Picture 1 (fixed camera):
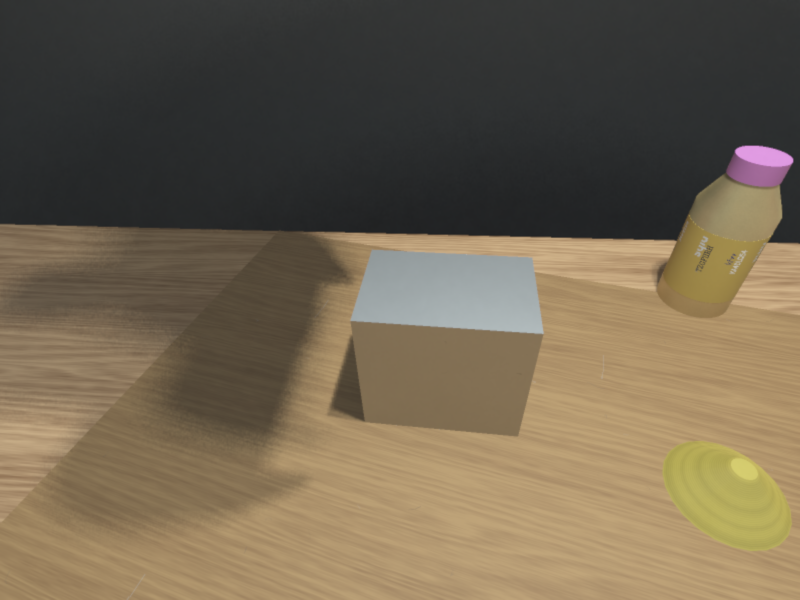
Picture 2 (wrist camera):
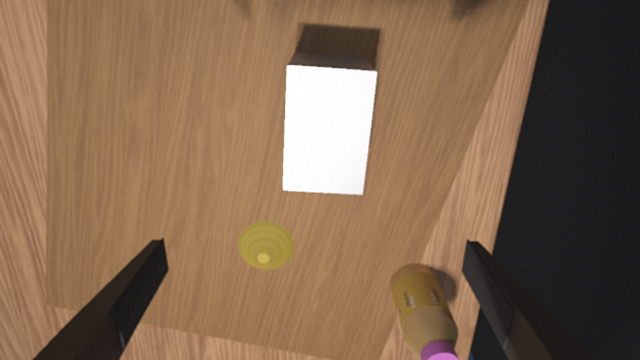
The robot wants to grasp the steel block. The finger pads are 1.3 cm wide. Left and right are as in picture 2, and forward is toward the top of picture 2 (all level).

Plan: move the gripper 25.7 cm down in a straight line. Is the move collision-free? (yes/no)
no
